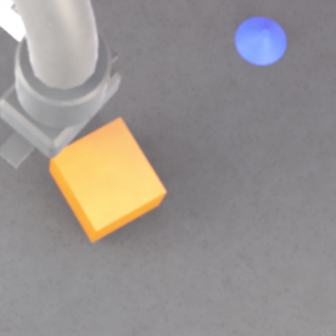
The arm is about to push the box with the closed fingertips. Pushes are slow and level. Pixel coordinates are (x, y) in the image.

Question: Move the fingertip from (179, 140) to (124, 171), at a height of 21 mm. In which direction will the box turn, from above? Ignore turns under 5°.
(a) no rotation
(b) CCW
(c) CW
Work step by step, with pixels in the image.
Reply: In the image, it goes mostly left.
The center of mass is at (106, 180).
The push's line passes through the center of mass.
Pushing left, through the center of mass, slides it with almost no turn.
Answer: a
